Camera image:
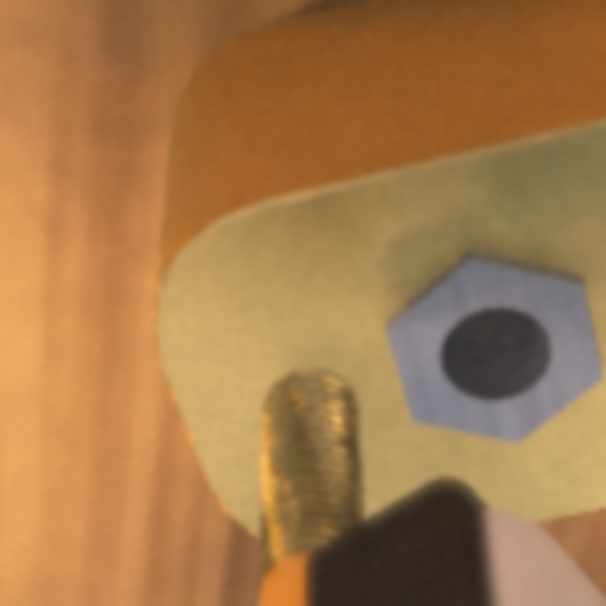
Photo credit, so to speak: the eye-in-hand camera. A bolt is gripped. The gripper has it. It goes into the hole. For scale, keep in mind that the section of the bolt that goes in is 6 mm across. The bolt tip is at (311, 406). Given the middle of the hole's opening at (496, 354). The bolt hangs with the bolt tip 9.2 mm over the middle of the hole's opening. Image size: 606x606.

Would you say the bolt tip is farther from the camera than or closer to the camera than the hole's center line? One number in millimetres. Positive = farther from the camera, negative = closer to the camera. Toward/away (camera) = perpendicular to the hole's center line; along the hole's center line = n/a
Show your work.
Tip at (311, 406), hole at (496, 354)
Gap along the axis ≈ 9.2 mm
Pushed straight in, it lands at (309, 323)
Its miss has a component of 47.1 px closer to the camera
Scale that way ≈ 12.75 px/mm
Offset = 47.1 / 12.75 = 3.7 mm
So: -3.7

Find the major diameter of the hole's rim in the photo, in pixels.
112 px

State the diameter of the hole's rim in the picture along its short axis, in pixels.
92 px

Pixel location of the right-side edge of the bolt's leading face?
(358, 402)

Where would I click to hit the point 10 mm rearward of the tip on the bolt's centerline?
(312, 508)

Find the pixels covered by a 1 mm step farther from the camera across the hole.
12.5

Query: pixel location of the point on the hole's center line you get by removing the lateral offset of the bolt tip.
(508, 438)

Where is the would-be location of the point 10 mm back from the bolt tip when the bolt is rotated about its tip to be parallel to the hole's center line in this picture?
(312, 508)

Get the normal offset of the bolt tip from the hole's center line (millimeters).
12.5 mm
